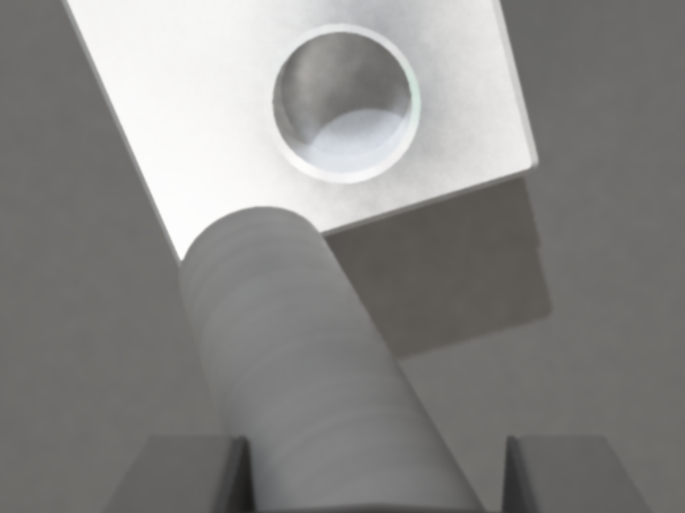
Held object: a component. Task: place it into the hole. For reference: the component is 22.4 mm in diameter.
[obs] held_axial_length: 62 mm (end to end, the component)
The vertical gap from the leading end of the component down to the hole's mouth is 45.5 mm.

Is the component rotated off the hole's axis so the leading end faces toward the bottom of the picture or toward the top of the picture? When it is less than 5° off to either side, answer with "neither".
up

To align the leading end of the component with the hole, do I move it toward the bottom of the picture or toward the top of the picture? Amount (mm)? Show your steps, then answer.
Leading end at (255, 272), hole at (341, 106)
Gap along the axis ≈ 45.5 mm
Pushed straight in, it lands at (287, 191)
Its miss has a component of 85.4 px toward the bottom of the picture
Scale that way ≈ 5.08 px/mm
Offset = 85.4 / 5.08 = 16.8 mm
Final answer: up, 16.8 mm

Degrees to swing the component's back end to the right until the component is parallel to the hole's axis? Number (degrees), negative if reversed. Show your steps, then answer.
Leading end at (255, 272)
30 mm back along its center line: (315, 408)
If it were straight, that would be at (218, 367)
The difference has a component of 91.1 px to the right
At about 8.62 px/mm, that's 91.1 / 8.62 = 10.6 mm
Its back end leans asin(10.6 / 30) = 21° that way, so its leading end points to the left
Final answer: -21
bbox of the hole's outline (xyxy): [271, 32, 412, 175]
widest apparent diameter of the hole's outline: 144 px
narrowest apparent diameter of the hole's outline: 140 px
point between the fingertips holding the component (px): (376, 485)
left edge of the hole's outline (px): (271, 106)
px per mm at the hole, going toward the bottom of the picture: 5.3
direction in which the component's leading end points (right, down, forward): [-0.35, -0.56, 0.75]
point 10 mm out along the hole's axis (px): (339, 115)
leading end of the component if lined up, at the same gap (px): (329, 159)
